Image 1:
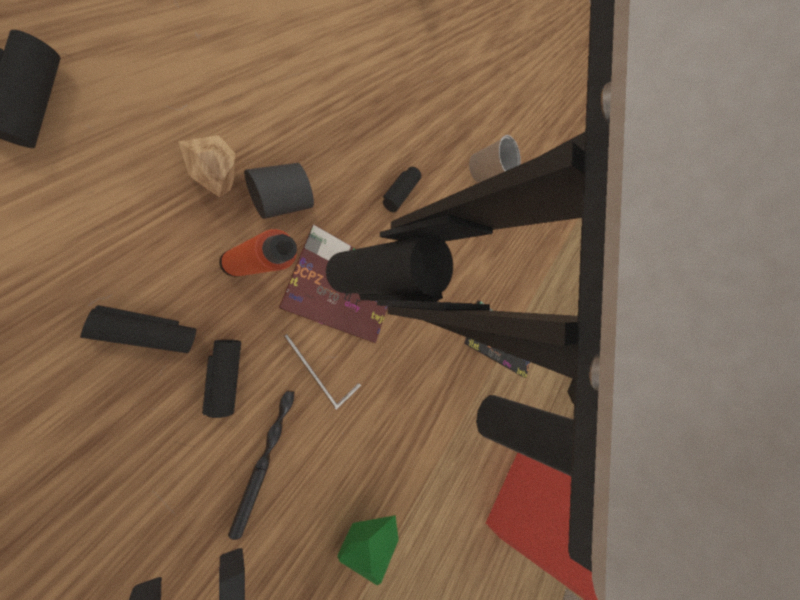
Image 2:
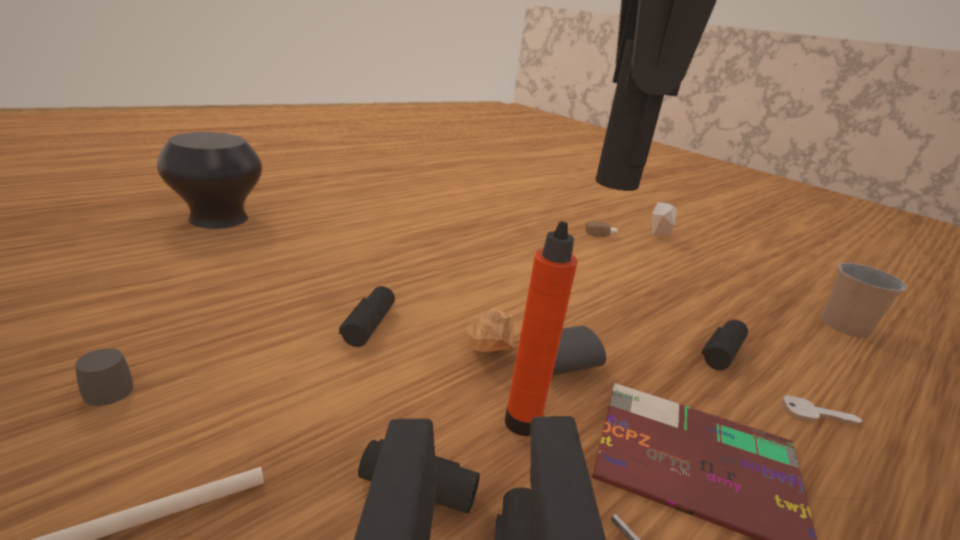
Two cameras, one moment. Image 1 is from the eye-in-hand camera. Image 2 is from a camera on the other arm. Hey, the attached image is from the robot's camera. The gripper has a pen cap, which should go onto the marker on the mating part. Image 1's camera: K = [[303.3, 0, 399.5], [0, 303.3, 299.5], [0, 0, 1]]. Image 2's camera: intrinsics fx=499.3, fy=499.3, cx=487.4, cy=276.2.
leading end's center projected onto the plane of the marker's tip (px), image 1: (321, 274)
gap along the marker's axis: 23 mm
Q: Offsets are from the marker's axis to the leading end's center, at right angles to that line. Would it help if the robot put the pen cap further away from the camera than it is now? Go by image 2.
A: Yes
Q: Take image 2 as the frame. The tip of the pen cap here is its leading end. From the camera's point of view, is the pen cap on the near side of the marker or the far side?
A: The near side.
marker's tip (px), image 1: (288, 246)
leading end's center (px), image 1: (344, 272)
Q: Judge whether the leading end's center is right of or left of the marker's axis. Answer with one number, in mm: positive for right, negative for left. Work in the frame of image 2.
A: +18
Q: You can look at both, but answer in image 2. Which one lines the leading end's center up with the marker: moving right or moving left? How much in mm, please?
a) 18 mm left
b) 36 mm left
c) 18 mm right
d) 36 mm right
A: a
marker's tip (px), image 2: (563, 222)
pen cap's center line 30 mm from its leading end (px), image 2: (636, 105)
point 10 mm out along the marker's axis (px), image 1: (296, 243)
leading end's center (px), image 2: (616, 184)
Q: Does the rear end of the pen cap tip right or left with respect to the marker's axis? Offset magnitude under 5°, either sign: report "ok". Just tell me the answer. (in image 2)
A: ok
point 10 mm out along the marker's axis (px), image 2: (567, 201)
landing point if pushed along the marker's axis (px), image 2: (603, 237)
